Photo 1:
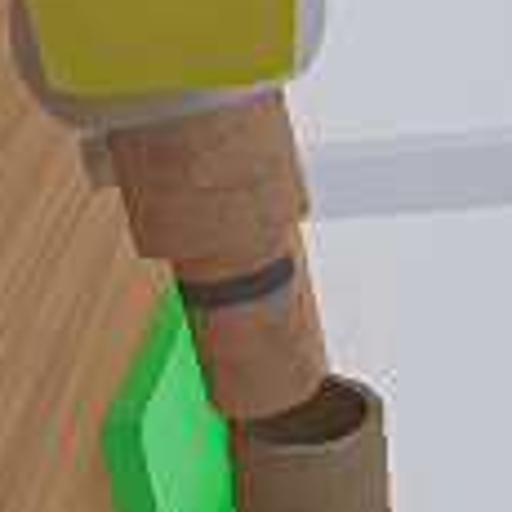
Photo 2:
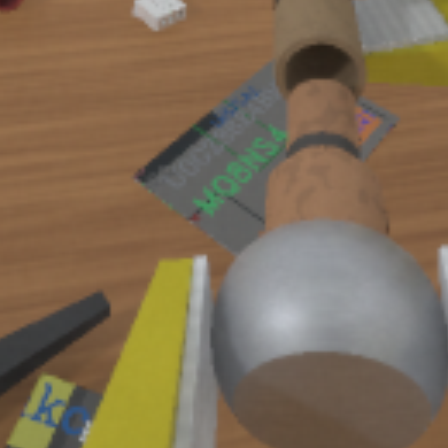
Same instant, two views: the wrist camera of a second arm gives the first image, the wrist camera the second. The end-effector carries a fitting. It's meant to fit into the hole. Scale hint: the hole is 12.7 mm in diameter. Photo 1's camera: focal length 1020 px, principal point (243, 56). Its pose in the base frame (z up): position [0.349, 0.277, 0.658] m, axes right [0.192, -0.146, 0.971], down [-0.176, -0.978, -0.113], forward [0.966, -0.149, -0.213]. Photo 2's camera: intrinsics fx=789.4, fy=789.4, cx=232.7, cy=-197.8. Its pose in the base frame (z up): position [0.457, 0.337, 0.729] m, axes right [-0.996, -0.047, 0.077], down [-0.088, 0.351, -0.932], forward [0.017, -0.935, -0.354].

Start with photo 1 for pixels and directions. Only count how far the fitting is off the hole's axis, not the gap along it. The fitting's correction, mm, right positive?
3.6 mm

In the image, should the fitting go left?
No

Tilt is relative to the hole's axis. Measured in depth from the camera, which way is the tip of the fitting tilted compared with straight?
Toward the camera

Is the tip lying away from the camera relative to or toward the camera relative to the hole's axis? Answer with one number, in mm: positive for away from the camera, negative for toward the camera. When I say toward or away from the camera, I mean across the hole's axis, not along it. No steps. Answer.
+0.3

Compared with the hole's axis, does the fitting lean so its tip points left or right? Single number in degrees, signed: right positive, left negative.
+9
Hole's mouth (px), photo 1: (303, 410)
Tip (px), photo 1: (265, 390)
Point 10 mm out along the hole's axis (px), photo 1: (296, 314)
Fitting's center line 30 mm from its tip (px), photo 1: (190, 95)
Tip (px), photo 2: (321, 102)
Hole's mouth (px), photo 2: (320, 76)
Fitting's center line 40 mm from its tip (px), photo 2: (329, 355)
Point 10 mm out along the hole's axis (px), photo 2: (324, 115)
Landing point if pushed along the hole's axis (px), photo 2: (320, 94)
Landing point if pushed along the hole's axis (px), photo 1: (267, 412)

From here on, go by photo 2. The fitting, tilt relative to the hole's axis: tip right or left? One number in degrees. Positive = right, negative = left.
+3

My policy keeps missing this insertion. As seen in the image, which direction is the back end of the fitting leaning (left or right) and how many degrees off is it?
Left, 3 degrees
